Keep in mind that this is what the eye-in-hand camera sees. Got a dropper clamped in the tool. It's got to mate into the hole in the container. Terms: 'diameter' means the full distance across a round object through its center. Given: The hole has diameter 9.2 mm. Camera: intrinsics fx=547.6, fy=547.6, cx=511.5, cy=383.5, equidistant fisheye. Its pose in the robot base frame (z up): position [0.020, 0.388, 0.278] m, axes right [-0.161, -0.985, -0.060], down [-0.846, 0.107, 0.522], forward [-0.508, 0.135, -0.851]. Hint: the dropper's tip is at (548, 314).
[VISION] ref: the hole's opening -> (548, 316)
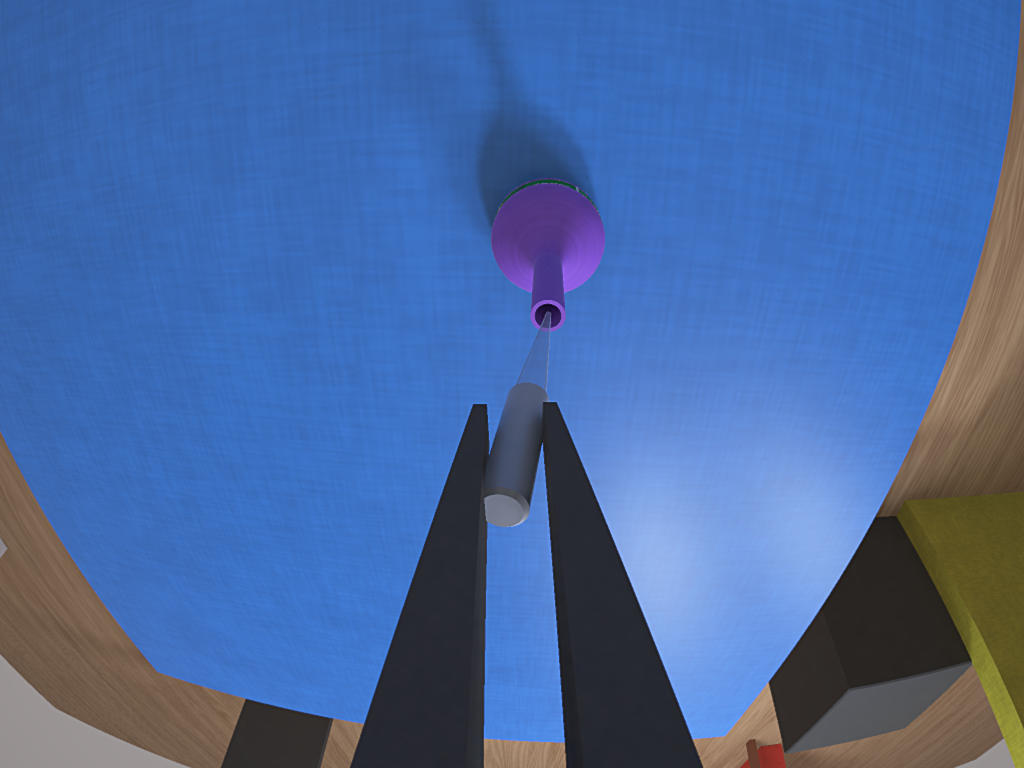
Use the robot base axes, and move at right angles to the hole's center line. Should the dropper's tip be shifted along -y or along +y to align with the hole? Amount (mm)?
+y, 1 mm
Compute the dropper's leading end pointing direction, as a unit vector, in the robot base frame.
[-0.02, -0.09, -1.00]
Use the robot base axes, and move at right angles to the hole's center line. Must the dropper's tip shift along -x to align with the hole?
Yes
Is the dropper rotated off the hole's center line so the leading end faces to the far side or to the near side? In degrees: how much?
0°
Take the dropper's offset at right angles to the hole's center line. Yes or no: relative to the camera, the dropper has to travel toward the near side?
No
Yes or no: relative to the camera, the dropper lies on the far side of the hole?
No
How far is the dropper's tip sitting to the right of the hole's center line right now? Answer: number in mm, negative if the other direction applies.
0
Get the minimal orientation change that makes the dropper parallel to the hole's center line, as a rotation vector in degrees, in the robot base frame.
[5, -1, 0]
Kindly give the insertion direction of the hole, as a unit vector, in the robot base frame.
[0.00, 0.00, -1.00]
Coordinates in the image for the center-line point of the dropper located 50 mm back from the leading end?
(529, 394)
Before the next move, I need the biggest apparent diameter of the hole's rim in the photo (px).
27 px
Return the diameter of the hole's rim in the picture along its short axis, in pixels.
24 px
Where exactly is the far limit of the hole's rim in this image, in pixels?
(548, 328)
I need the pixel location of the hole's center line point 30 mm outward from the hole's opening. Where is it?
(547, 358)
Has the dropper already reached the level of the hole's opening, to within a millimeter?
No
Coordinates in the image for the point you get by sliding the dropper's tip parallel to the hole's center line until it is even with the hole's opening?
(548, 308)
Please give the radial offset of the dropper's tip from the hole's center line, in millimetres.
3 mm
